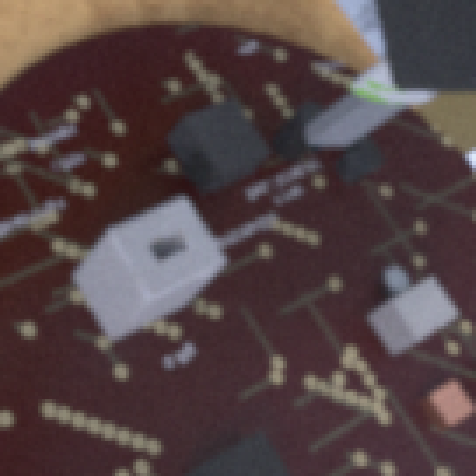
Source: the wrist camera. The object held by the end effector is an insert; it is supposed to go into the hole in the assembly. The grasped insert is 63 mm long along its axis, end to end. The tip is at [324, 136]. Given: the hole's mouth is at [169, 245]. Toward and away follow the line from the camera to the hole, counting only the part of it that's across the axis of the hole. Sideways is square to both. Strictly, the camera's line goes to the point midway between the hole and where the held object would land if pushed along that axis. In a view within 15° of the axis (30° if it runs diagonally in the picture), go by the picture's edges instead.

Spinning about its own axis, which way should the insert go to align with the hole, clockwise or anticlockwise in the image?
It should go anticlockwise.

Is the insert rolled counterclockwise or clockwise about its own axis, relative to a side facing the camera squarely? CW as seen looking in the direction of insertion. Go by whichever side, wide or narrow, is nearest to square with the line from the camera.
clockwise

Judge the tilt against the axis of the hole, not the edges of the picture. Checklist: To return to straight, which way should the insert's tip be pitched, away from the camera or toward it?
The tip should be pitched 6.5° toward the camera.

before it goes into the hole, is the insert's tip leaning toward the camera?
no

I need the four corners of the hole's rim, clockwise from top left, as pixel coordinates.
[148, 244], [179, 229], [189, 246], [158, 260]

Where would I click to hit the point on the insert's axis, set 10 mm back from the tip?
[387, 92]

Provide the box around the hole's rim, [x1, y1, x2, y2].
[148, 229, 189, 260]

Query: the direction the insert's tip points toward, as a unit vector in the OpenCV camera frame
[-0.29, 0.40, 0.87]

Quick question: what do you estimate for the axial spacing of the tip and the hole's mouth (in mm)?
25.0

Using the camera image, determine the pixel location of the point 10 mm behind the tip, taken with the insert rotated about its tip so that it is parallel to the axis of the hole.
[384, 75]

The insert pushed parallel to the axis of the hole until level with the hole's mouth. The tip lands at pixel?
[208, 255]

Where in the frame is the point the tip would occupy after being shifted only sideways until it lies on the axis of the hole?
[278, 123]
